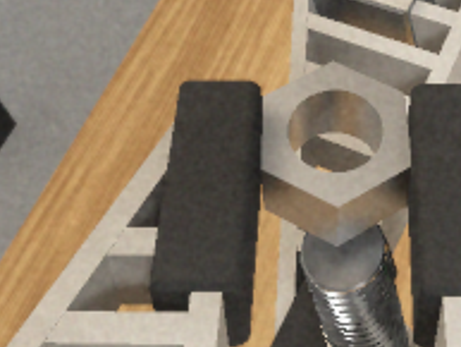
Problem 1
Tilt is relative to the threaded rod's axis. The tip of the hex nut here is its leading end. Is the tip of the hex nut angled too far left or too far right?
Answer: Too far left
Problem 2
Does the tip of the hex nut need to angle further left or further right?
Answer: Further right
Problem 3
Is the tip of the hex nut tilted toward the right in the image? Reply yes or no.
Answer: no
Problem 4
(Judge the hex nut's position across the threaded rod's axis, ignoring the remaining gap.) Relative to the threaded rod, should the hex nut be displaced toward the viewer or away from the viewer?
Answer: Toward the viewer
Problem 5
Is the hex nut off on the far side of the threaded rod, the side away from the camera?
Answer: Yes
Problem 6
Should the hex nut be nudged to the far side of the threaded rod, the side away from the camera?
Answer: No
